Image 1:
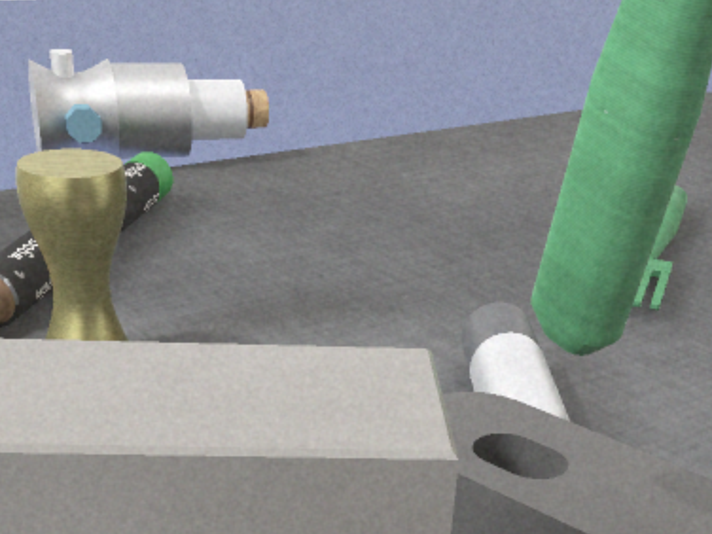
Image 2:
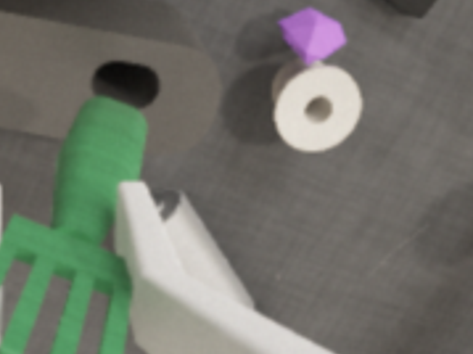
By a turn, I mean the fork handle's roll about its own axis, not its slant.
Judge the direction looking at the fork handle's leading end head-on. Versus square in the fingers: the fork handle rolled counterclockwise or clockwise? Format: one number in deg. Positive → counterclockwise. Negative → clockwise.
19.8
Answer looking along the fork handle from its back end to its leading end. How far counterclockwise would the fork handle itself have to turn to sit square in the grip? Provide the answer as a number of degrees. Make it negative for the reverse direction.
19.8
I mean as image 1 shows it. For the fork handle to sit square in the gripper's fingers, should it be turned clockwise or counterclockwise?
Counterclockwise
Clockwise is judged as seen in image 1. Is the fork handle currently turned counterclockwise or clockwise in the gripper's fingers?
Clockwise
